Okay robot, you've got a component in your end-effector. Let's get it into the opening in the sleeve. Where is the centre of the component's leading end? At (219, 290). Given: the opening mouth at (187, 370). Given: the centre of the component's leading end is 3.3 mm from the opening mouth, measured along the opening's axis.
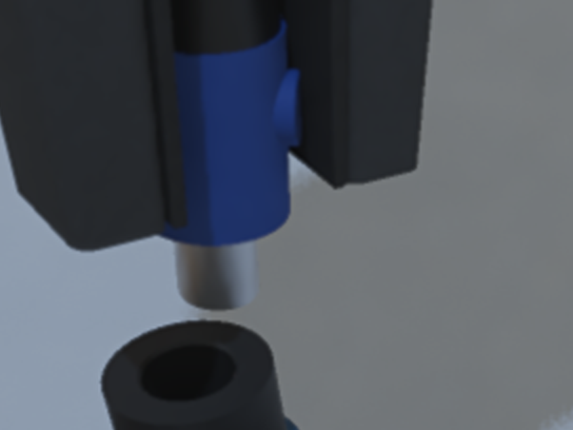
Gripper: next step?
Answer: Tilt the component's rear end 7° to the left, pivoting on its tip. Move the component 4.3 mm to the left and 6.7 mm toward the viewer. Then push it straight in.
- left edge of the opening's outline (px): (140, 379)
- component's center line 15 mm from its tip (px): (208, 139)
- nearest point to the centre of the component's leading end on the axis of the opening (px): (180, 340)
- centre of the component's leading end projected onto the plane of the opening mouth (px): (225, 319)
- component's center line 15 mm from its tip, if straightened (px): (188, 143)
